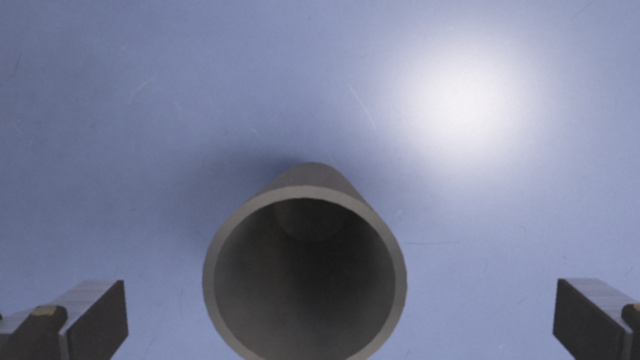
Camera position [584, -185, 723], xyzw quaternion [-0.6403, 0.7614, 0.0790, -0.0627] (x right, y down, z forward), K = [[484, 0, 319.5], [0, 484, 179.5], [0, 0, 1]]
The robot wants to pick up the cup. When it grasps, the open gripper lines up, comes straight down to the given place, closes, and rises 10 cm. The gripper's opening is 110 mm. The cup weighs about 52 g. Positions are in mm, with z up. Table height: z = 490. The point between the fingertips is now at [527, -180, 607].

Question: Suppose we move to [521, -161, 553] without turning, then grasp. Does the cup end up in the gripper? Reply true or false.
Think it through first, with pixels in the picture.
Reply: Open fingertips: [139, 264] and [436, 263]
Their height above the table: 63 mm
Way in: clear.
The fingers overlap it by 34 mm from their tips.
Width at the pads: 60 mm
Once gripped, the pads press on it head-on.
Weight: about 52 g
Center of mass: [309, 234], 6 mm horizontally from the middle of where it's gripped
The pads can hold that.
Answer: true

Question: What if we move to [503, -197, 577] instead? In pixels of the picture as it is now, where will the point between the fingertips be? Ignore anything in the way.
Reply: [401, 323]

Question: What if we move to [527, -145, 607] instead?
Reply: [206, 328]
